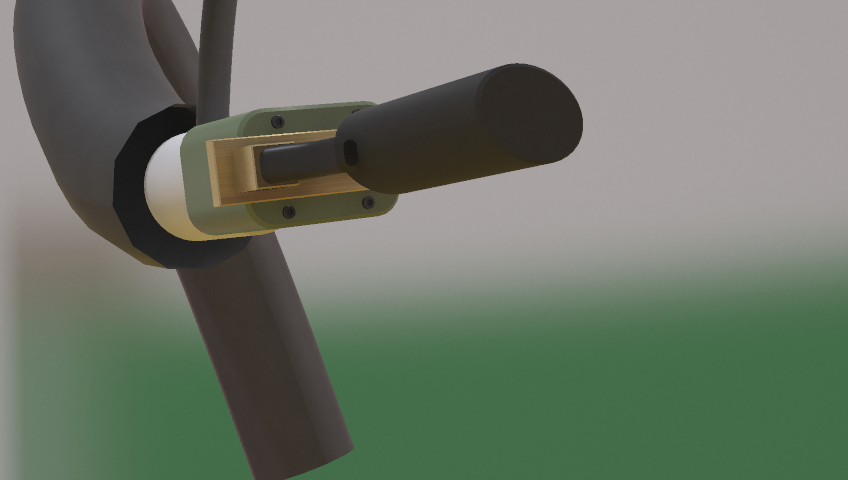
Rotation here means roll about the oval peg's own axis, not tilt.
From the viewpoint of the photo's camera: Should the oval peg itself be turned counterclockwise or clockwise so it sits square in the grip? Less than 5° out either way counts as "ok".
Counterclockwise

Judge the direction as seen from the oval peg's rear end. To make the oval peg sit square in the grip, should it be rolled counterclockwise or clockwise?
Clockwise

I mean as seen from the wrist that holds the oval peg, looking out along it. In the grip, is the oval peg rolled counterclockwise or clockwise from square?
Counterclockwise

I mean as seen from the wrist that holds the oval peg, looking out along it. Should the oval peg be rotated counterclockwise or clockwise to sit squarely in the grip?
Clockwise
